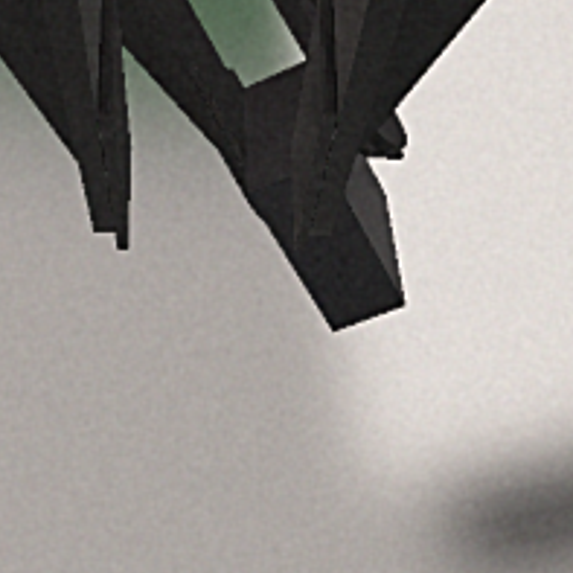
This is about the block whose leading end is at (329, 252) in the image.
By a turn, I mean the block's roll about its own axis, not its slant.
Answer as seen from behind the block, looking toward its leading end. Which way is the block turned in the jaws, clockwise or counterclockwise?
counterclockwise
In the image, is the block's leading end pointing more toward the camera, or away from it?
toward
